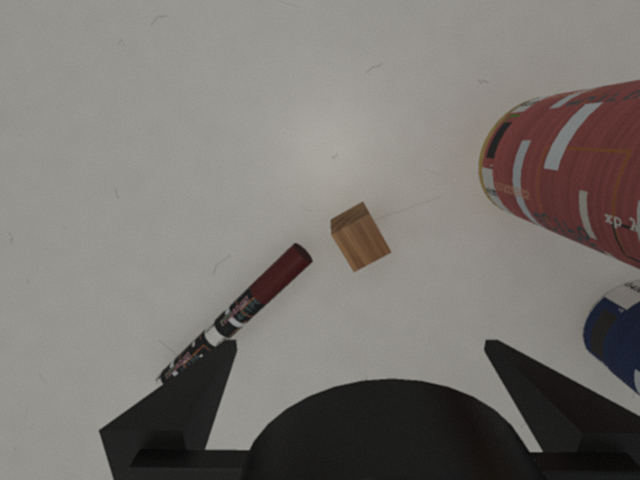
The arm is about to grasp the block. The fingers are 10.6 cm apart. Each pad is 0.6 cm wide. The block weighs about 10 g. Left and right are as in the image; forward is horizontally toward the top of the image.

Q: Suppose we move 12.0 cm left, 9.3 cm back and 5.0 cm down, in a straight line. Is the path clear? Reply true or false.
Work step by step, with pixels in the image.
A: Path of the gripper's tip: [359, 344] to [169, 413]
Height above the table: 7.3 cm to 2.3 cm
Nothing is in the way.
Answer: true
